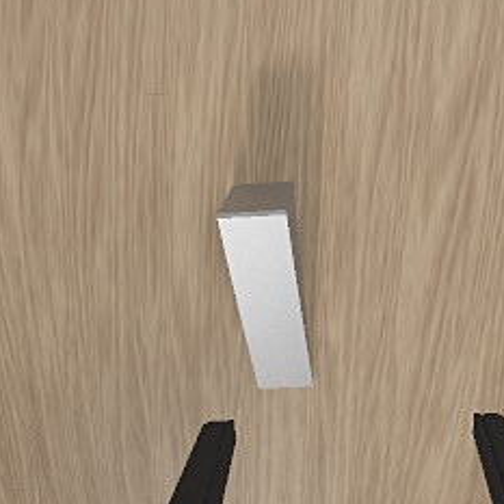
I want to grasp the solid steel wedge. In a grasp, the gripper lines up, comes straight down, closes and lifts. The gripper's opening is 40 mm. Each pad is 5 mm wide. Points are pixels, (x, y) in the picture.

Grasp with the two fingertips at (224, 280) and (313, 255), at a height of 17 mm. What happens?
It's held firmly, and lifts cleanly.
